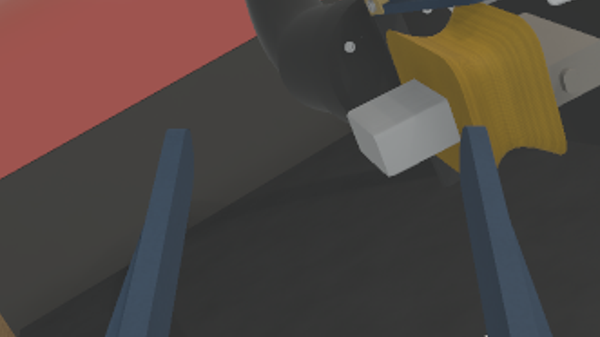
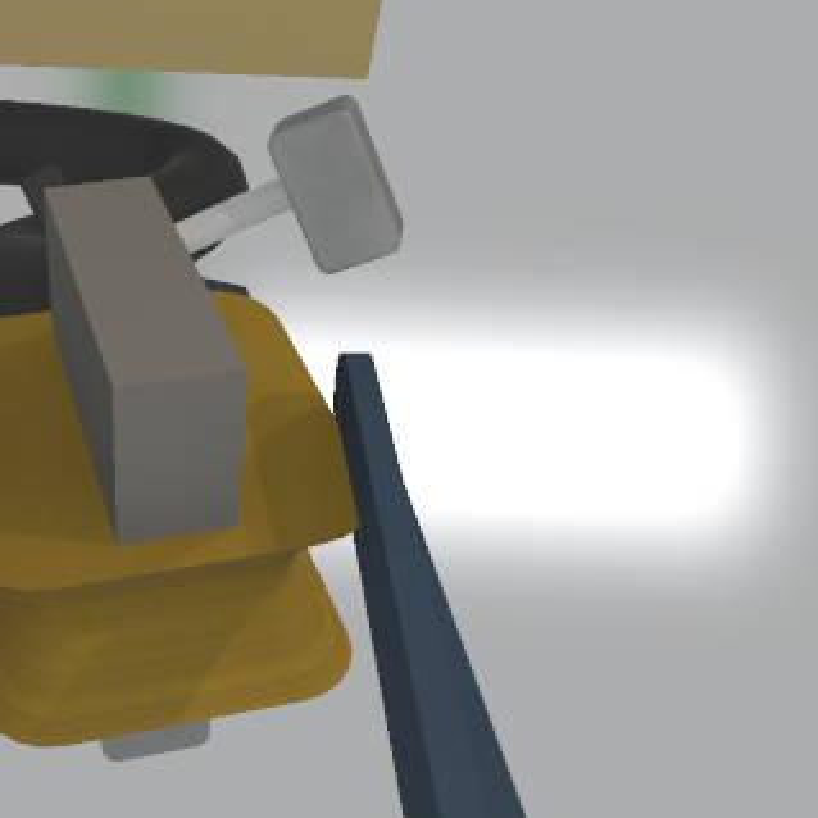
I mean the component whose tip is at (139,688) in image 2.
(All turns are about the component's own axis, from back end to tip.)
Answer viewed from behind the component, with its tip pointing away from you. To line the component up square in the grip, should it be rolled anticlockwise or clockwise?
Clockwise

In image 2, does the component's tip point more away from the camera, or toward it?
Away
